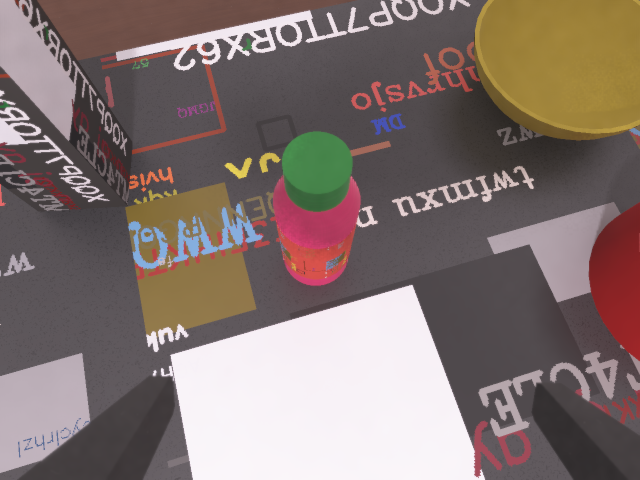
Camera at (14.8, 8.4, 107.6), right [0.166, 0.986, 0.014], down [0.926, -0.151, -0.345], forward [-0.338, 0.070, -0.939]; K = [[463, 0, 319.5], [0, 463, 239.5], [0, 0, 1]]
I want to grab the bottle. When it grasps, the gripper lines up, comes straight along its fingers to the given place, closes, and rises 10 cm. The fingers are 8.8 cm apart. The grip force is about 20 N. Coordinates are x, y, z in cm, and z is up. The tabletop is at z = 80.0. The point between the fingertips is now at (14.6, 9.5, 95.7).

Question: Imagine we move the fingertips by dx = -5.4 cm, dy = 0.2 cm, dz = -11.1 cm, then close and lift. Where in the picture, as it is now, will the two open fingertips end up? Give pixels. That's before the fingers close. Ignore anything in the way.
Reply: (232, 288) and (405, 291)

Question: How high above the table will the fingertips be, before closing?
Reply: 4.6 cm

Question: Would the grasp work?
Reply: No
